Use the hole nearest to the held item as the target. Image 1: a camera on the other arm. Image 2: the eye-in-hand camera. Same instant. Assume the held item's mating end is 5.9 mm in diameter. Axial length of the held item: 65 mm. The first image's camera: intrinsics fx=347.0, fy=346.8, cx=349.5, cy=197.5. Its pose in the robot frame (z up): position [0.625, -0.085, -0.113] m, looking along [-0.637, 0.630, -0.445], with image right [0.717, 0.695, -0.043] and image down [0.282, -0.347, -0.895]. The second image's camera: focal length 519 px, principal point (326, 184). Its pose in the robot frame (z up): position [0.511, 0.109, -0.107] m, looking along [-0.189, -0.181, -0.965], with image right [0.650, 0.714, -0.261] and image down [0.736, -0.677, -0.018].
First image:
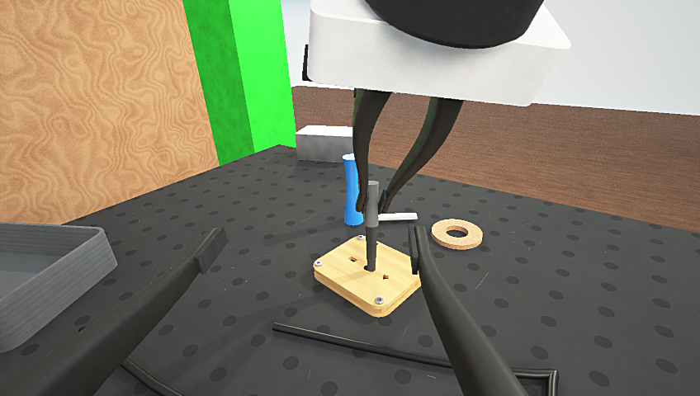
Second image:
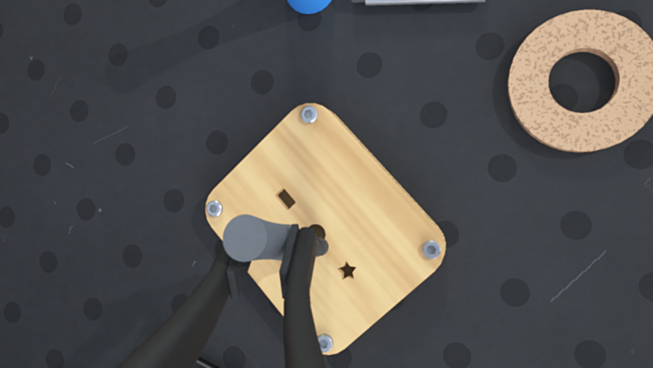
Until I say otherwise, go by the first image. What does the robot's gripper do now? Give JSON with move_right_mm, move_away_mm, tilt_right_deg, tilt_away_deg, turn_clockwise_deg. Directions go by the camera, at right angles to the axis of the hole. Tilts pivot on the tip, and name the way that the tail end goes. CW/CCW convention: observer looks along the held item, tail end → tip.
{"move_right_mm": -2.2, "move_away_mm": 3.7, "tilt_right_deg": -1, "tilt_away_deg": -7, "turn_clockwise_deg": 0}
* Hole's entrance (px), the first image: (368, 267)
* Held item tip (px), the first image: (371, 269)
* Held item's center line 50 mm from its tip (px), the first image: (371, 203)
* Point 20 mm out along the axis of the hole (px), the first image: (367, 244)
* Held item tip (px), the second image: (320, 246)
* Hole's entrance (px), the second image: (315, 234)
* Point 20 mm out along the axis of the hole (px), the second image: (296, 239)
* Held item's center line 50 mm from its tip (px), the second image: (268, 240)
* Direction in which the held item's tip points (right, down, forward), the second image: [0.23, 0.14, 0.96]
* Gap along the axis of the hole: 1.2 mm
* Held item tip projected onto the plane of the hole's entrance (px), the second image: (321, 246)
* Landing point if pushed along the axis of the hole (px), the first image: (371, 271)
